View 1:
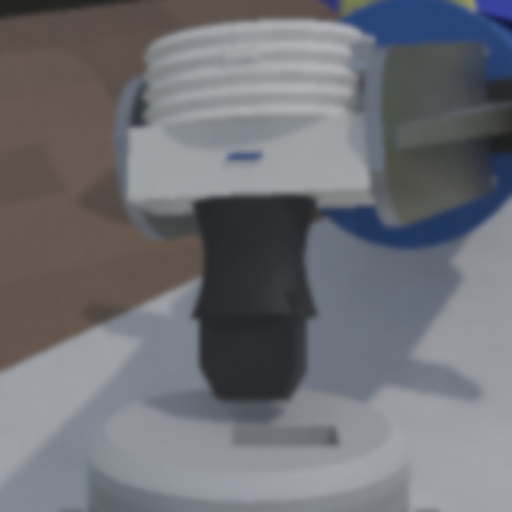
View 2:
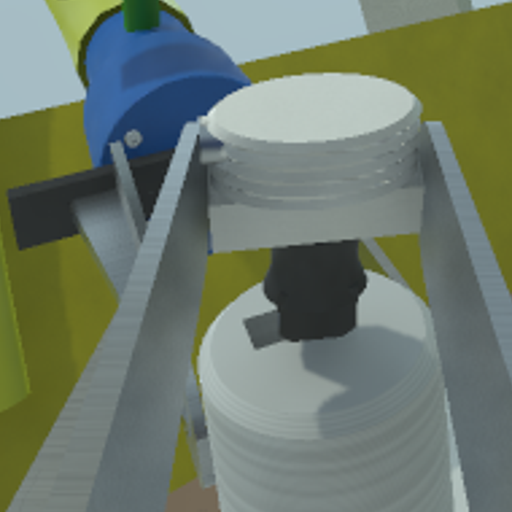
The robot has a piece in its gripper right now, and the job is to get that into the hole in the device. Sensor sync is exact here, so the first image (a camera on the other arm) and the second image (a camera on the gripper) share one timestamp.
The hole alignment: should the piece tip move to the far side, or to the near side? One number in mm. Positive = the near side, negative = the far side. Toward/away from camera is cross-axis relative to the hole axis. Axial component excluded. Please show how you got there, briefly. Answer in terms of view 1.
View 1: tip at (254, 400), hole at (284, 435)
View 2: tip at (315, 325), hole at (284, 323)
Let g be the gap along the axis, d the offset away from view 1's camera, and s the offset to the right in view 1
s ≈ -3.9 mm
In view 1 it looks 4.4 mm out along the axis: 0.95 g + 0.31 d = 4.4
In view 2 it looks -1.1 mm out along the axis: 0.8 g - 0.59 d - 0.12 s = -1.1
Solving: g = 2.6 mm, d = 6.2 mm
Answer: 6.2

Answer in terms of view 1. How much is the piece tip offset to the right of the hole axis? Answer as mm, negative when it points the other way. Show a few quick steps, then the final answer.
Tip at (254, 400), hole at (284, 435)
Gap along the axis ≈ 2.7 mm
Pushed straight in, it lands at (254, 420)
Its miss has a component of 30.6 px left
Scale that way ≈ 7.78 px/mm
Offset = 30.6 / 7.78 = 3.9 mm
Answer: -3.9

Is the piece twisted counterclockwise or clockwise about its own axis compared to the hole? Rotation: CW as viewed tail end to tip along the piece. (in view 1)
clockwise

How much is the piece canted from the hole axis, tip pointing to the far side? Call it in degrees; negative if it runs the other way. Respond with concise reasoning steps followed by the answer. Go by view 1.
If it were straight, the piece would be seen about 74° from end-on
It's seen about 91° from end-on
Its tail end leans 91 - 74 = 17° to the far side, so its tip points to the near side
Answer: -17
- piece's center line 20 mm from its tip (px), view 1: (254, 249)
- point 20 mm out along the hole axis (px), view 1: (286, 278)
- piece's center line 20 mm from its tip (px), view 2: (314, 244)
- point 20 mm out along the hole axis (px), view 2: (271, 222)
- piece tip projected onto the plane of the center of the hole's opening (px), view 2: (316, 338)
